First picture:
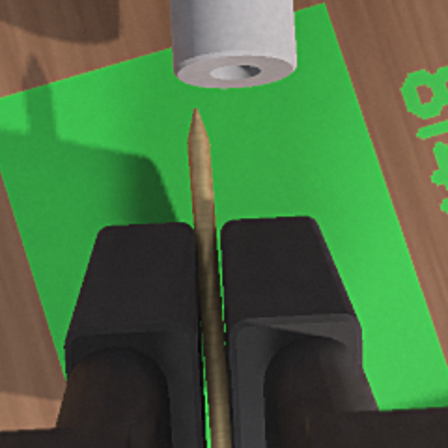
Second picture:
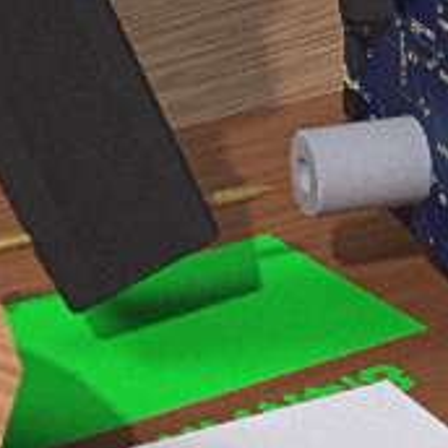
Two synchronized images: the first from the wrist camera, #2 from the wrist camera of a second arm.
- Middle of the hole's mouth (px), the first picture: (235,72)
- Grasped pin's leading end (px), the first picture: (195,108)
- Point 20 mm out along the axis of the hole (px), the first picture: (247,269)
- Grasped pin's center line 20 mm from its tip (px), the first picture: (210,303)
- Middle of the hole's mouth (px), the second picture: (303,175)
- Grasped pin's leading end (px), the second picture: (276,187)
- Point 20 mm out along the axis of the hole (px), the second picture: (164,194)
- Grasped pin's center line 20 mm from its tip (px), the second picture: (139,216)
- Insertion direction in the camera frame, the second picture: [0.94, -0.12, 0.31]
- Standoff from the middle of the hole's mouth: 2.7 mm
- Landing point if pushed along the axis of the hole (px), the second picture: (294,184)
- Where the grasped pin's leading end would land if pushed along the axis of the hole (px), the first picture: (194,82)
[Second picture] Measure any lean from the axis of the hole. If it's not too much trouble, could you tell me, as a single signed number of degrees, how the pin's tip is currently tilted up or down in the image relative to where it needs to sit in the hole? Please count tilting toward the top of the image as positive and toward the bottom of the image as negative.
+4°
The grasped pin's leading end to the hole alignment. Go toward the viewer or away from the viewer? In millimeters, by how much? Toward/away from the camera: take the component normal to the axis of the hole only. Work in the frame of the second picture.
4.9 mm toward
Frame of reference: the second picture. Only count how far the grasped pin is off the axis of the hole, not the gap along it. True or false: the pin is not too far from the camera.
False
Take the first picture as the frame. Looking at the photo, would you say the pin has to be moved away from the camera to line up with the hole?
No
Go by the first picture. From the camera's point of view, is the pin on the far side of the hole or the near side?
The far side
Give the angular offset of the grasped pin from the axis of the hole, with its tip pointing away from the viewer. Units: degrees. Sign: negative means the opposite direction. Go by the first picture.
-3
